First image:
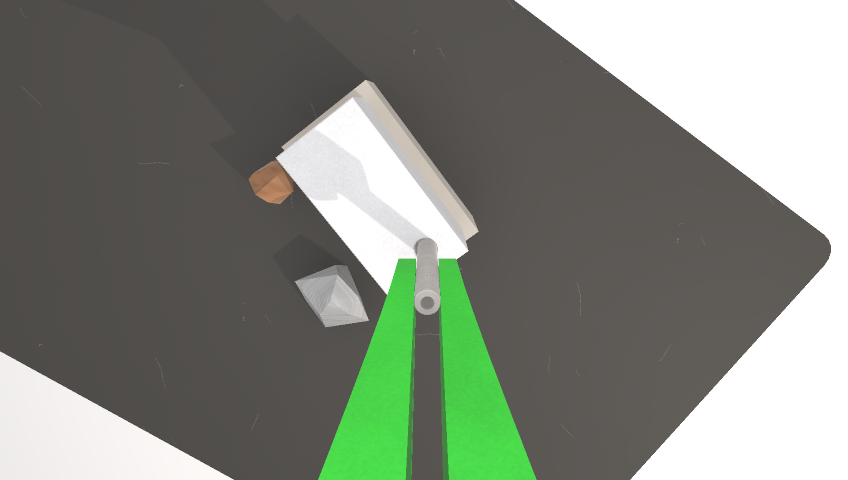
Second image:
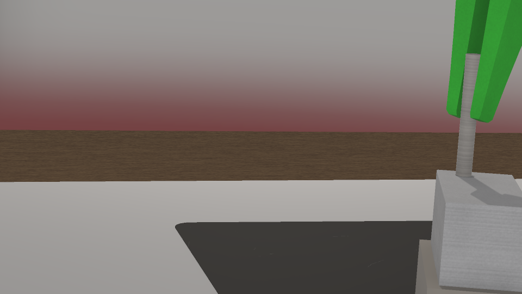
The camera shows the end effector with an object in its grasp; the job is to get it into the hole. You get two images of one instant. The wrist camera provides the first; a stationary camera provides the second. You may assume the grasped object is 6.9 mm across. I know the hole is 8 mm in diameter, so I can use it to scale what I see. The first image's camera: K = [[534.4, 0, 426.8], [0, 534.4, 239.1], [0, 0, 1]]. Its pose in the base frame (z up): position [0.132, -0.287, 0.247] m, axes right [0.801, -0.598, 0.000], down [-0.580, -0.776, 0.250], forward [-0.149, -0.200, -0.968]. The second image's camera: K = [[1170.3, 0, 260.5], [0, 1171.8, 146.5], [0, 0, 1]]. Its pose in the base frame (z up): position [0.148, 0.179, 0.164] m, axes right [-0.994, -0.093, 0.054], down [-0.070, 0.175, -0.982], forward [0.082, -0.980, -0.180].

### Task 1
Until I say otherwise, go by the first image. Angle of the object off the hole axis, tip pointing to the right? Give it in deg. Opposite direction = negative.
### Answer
0.0
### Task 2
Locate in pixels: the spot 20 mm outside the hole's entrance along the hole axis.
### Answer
(425, 266)
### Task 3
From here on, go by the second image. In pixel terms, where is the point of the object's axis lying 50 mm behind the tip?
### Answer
(473, 60)
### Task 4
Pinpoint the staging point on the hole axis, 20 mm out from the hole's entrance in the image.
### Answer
(469, 130)
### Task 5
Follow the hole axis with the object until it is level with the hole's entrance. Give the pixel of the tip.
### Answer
(463, 175)
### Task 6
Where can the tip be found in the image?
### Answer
(463, 175)
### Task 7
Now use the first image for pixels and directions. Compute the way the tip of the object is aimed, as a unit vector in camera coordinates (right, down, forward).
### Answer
[0.00, -0.25, 0.97]
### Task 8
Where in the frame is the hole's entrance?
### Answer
(425, 249)
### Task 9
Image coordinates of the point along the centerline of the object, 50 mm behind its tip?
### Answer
(427, 299)
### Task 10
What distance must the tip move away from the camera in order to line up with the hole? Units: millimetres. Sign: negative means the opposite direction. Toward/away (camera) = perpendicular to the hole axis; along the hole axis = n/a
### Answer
+0.4
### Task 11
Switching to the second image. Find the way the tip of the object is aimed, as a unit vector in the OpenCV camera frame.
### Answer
[-0.05, 0.98, 0.18]
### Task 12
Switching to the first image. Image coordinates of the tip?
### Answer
(427, 248)
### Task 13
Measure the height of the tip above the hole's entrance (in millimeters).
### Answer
0.1 mm
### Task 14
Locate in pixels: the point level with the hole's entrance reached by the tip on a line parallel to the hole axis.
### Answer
(427, 248)
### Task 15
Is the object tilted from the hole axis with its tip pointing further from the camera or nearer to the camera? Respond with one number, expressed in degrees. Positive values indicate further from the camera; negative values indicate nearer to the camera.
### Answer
0.0
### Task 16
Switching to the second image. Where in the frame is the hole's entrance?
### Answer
(465, 175)
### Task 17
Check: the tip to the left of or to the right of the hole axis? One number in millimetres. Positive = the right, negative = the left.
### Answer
-0.7
